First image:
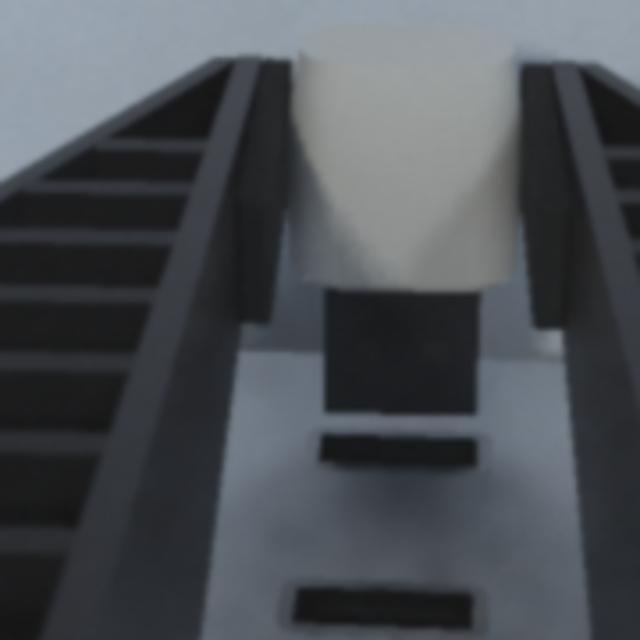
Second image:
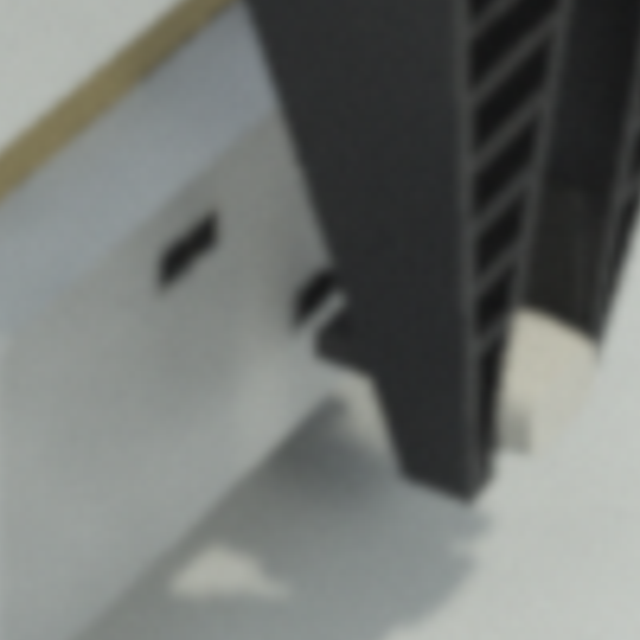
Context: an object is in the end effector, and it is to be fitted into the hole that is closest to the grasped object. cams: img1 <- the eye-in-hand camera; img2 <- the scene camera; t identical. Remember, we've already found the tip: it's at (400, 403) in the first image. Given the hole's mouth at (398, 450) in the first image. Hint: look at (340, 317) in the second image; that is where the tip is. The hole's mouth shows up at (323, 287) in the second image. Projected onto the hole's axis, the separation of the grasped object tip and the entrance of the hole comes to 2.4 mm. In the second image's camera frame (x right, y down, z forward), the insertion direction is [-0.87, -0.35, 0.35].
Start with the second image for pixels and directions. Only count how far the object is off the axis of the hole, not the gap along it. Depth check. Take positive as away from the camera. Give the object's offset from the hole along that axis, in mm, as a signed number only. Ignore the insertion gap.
+2.1
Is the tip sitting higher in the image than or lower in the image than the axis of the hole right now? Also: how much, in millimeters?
Lower, 2.6 mm
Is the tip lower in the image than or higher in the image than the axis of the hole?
Lower
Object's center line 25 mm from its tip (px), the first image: (405, 104)
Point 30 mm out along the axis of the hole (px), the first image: (404, 86)
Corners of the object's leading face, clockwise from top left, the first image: (325, 388), (476, 391), (477, 418), (322, 415)
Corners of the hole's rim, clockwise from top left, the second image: (296, 296), (351, 245), (349, 279), (295, 330)
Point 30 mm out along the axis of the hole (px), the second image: (549, 370)
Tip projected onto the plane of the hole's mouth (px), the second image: (322, 311)
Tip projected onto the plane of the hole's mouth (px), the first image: (399, 430)
